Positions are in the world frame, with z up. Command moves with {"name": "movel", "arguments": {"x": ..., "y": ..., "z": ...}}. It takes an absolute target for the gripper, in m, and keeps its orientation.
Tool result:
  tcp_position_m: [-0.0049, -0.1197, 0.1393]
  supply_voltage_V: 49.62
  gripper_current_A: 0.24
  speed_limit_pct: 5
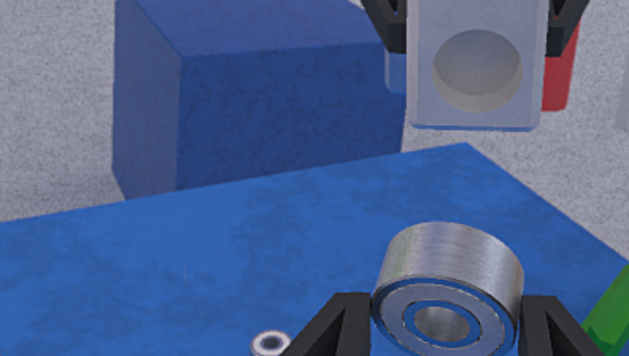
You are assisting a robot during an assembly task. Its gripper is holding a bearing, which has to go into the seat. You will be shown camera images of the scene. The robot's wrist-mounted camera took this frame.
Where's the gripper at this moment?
[-0.0049, -0.1197, 0.1393]
